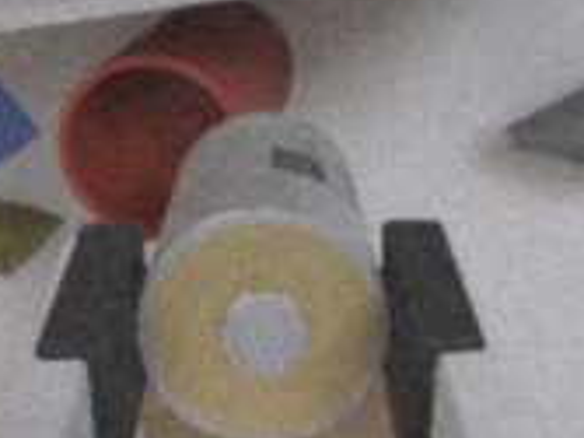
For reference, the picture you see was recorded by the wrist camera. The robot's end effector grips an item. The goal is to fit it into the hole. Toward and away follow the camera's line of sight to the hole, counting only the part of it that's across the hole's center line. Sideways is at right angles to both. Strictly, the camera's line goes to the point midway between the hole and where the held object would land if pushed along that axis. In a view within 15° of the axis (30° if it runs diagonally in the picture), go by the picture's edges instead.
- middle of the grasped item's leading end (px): [266, 201]
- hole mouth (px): [152, 151]
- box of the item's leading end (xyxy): [175, 112, 355, 285]
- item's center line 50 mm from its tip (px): [264, 332]
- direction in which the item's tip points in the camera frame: [-0.08, -0.34, 0.94]
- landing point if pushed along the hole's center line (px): [275, 178]
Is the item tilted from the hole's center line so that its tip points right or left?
left
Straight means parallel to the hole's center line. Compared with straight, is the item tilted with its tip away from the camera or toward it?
It's tilted with its tip away from the camera.
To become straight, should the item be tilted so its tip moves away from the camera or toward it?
It should be tilted so its tip moves toward the camera.
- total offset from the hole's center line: 19 mm
